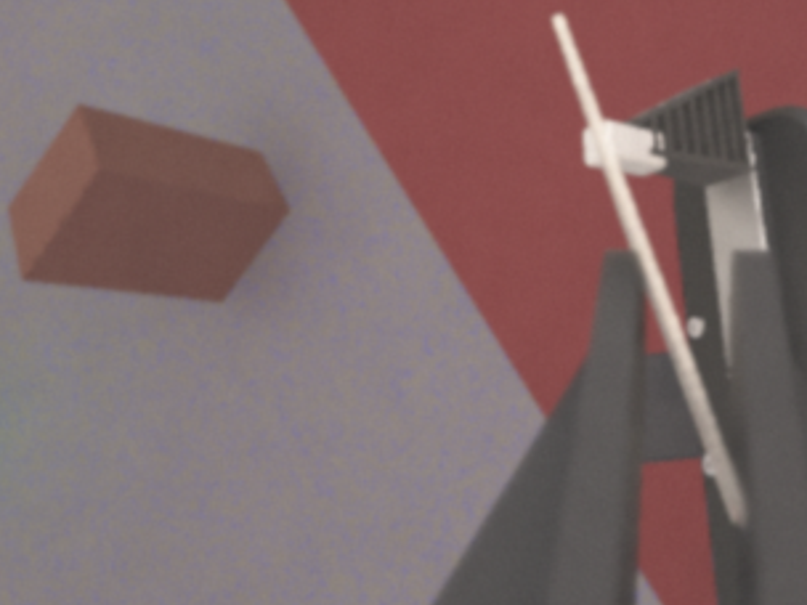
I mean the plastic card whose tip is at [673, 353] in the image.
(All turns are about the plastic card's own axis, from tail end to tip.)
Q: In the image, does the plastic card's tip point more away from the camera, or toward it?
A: away

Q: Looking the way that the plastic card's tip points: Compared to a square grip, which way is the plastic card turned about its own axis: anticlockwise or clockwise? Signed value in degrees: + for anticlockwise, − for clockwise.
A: 21

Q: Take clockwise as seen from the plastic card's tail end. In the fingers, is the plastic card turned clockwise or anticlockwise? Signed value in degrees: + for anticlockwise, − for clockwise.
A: 21

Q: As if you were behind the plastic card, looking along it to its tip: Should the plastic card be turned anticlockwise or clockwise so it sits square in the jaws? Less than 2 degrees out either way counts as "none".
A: clockwise
